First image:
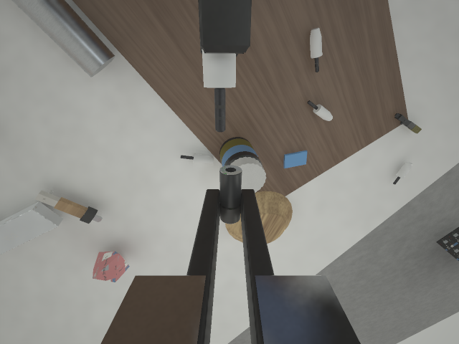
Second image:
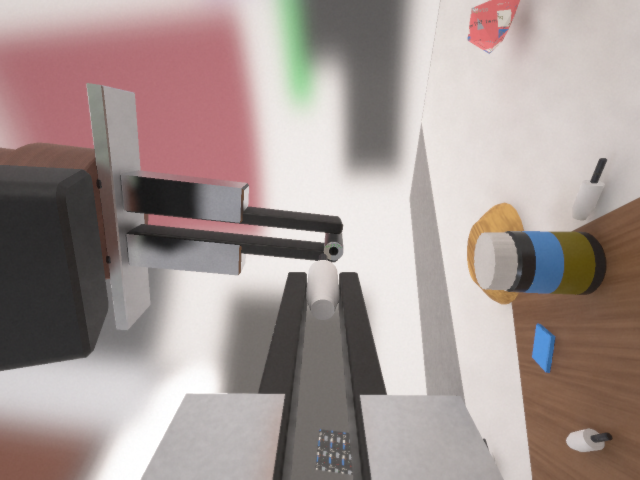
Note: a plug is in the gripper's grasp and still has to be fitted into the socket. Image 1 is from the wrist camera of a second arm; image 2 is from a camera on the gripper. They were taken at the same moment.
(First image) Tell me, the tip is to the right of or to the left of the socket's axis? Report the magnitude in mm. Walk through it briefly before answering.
Tip at (220,131), socket at (230,169)
Gap along the axis ≈ 16.8 mm
Pushed straight in, it lands at (221,175)
Its miss has a component of 9.7 px to the left
Scale that way ≈ 2.6 px/mm
Offset = 9.7 / 2.6 = 3.7 mm
So: left, 3.7 mm
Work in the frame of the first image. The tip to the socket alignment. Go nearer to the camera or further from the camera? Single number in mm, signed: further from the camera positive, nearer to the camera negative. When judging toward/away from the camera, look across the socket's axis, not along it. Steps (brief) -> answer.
The first image: tip at (220,131), socket at (230,169)
The second image: tip at (323,257), socket at (333,251)
Let g be the gap along the axis, d the offset away from the first image's camera, and s the offset to the right in the first image
s ≈ -3.7 mm
In the first image it looks 13.1 mm out along the axis: 0.9 g + 0.43 d + 0.01 s = 13.1
In the second image it looks -4.1 mm across the axis (right is positive): 0.99 d - 0.12 s = -4.1
Solving: g = 16.8 mm, d = -4.6 mm
So: +4.6
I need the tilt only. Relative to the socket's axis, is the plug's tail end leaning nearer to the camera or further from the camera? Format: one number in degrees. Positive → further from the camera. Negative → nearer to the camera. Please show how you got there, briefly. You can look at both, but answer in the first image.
If it were straight, the plug would be seen about 74° from end-on
It's seen about 76° from end-on
Its tail end leans 76 - 74 = 2° further from the camera, so its tip points nearer to the camera
So: +2
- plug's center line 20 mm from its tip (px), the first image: (219,65)
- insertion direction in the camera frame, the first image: [-0.01, 0.90, 0.44]
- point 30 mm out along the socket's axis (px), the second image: (333,283)
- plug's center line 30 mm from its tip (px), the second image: (322,297)
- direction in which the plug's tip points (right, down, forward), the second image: [0.01, -0.34, 0.94]
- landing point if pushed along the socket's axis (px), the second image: (324,242)
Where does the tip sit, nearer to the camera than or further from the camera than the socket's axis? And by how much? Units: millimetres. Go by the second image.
nearer, 4.1 mm
